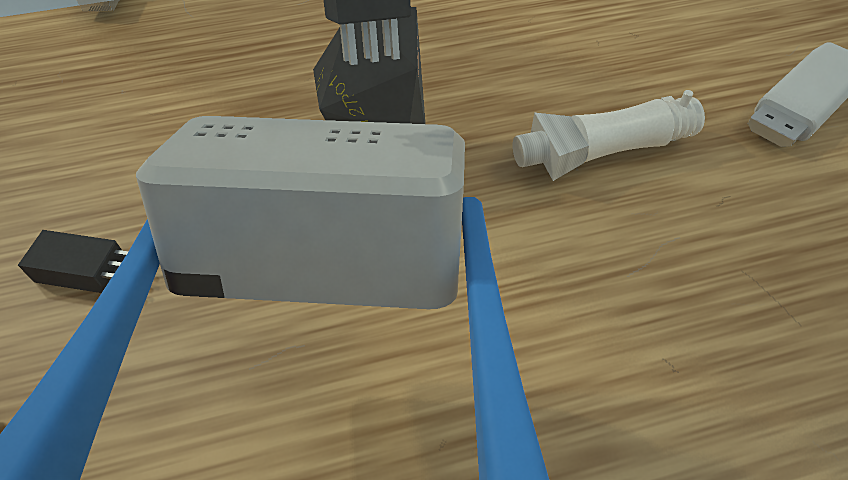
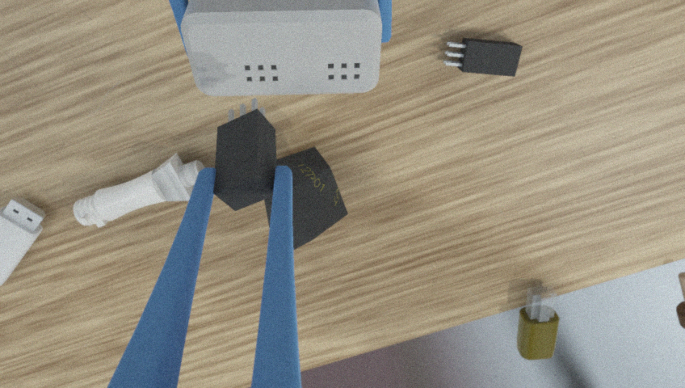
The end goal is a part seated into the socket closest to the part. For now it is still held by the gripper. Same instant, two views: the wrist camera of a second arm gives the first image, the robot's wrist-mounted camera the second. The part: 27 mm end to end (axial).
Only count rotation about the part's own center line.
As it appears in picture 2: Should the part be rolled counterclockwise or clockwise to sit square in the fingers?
Clockwise
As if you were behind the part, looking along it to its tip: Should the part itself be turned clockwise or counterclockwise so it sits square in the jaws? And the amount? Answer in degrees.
Clockwise, 26°
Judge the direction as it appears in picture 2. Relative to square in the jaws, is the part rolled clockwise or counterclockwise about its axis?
Counterclockwise
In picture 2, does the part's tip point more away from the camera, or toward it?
Away
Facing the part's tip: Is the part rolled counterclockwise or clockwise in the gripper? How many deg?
Clockwise, 26°
